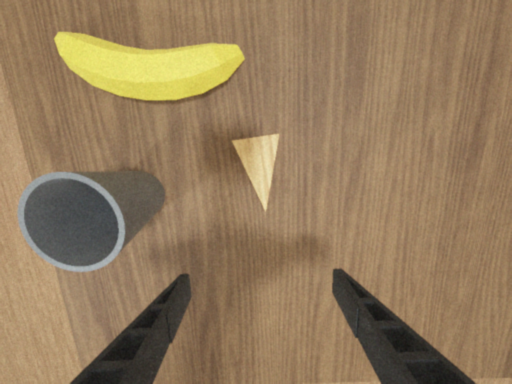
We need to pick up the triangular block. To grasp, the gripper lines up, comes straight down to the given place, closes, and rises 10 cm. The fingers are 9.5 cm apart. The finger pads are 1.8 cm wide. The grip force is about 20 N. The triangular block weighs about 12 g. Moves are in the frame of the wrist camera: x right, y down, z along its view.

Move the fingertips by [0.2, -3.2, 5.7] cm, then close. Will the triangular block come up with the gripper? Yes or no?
No

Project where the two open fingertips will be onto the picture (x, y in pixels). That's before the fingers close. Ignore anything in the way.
[211, 224] and [312, 220]
